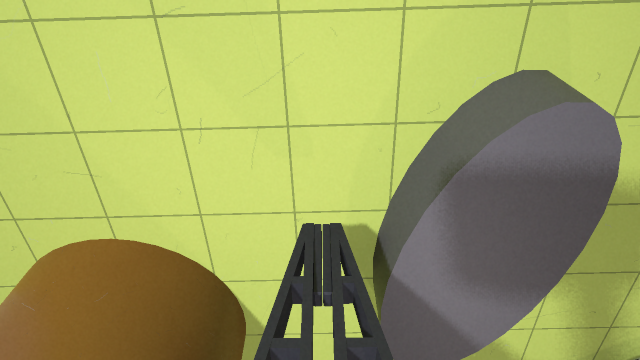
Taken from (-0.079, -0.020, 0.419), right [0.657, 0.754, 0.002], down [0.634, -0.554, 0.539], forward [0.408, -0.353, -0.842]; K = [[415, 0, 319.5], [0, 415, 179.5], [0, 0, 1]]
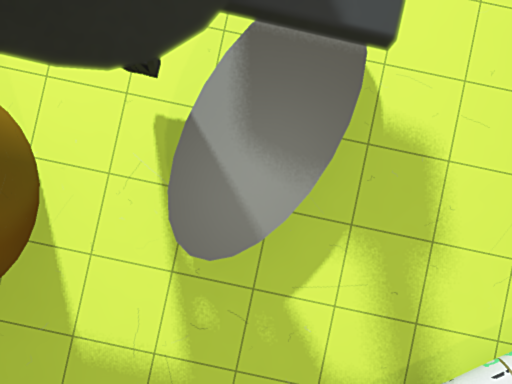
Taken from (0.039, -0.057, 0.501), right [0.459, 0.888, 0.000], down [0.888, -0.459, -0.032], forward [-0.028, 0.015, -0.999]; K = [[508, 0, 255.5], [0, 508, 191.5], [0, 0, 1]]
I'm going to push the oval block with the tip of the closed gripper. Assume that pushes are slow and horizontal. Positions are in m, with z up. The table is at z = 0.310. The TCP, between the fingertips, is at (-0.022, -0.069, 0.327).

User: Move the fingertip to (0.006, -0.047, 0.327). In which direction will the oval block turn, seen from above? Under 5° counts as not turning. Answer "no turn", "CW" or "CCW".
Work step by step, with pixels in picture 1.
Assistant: The push goes from (322, 229) to (440, 246).
In picture 1, it goes mostly right.
The center of mass is at (470, 239). Projected to the push's height, it's at (476, 252).
The push's line passes through the center of mass.
Pushing right, through the center of mass, slides it with almost no turn.
Answer: no turn
